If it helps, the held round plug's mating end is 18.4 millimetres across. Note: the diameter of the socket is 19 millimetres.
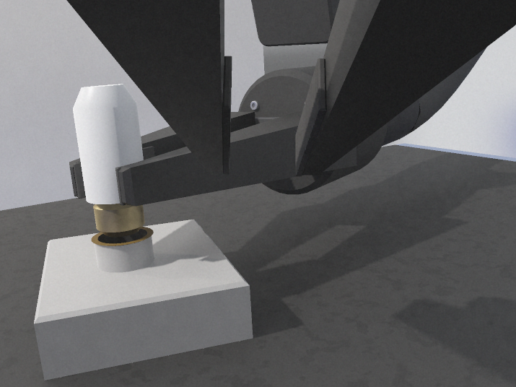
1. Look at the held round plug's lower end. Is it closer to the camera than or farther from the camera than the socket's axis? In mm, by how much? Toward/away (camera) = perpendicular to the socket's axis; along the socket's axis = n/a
closer, 0.2 mm

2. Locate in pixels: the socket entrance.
[122, 235]

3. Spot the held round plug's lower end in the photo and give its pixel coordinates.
[121, 231]

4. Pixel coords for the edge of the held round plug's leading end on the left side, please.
[104, 234]

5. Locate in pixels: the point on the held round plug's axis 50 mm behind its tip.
[104, 99]

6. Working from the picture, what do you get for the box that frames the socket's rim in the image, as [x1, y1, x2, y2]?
[97, 228, 147, 243]

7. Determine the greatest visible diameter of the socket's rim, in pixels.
50 px

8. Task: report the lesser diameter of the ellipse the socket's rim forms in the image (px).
14 px

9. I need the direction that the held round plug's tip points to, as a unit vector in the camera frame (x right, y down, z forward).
[0.07, 0.96, 0.28]

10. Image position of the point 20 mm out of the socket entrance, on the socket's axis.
[116, 184]

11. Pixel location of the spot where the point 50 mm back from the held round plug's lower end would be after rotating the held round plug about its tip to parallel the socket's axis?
[104, 99]

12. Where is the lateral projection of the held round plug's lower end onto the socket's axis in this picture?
[122, 231]

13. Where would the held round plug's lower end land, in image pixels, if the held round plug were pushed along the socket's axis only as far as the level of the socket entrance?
[122, 235]
